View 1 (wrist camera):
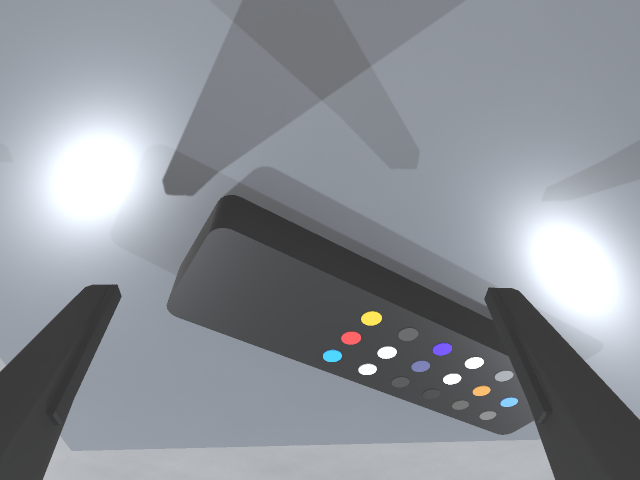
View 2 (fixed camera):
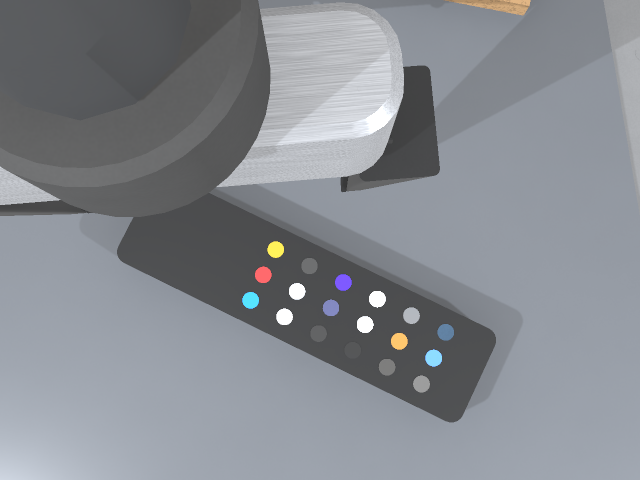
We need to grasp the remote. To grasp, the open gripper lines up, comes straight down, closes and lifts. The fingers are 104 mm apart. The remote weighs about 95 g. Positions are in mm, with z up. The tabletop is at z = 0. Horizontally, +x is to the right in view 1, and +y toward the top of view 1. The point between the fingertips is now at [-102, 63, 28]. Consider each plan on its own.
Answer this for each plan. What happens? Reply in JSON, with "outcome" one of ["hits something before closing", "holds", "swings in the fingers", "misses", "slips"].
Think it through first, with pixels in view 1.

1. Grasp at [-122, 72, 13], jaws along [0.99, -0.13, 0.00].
Open fingertips: [57, 215] and [410, 248]
Their height above the table: 13 mm
Way in: clear.
The fingers overlap it by 5 mm from their tips.
They meet a corner or a slope.
That's too steep for friction to hold.
Answer: {"outcome": "slips"}

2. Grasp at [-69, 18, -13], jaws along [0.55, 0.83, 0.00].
Open fingertips: [319, 361] and [478, 212]
Their height above the table: -13 mm
Way in: a finger hits the table at [488, 227].
Answer: {"outcome": "hits something before closing"}

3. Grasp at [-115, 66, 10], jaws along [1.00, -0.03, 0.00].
Open fingertips: [94, 240] and [430, 244]
Their height above the table: 10 mm
Way in: clear.
The fingers overlap it by 7 mm from their tips.
They meet a corner or a slope.
That's too steep for friction to hold.
Answer: {"outcome": "slips"}

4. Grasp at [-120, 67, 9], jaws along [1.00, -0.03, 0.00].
Open fingertips: [76, 237] and [413, 241]
Their height above the table: 9 mm
Way in: clear.
The fingers overlap it by 8 mm from their tips.
They meet a corner or a slope.
That's too steep for friction to hold.
Answer: {"outcome": "slips"}

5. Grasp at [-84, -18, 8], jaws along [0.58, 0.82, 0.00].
Open fingertips: [288, 440] and [437, 325]
Their height above the table: 8 mm
Way in: a finger hits the remote at [448, 346].
Answer: {"outcome": "hits something before closing"}

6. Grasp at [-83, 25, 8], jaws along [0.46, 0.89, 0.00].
Open fingertips: [298, 394] and [445, 224]
Their height above the table: 8 mm
Way in: clear.
The fingers overlap it by 10 mm from their tips.
Width at the pads: 42 mm
Once gripped, the pads press on it about 5° from head-on.
Weight: about 95 g
Center of mass: [392, 337], 15 mm horizontally from the middle of where it's gripped
The pads can hold that.
Answer: {"outcome": "holds"}

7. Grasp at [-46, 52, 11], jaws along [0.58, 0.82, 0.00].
Open fingertips: [376, 357] and [623, 161]
Their height above the table: 11 mm
Way in: a finger hits the remote at [373, 367].
Answer: {"outcome": "hits something before closing"}
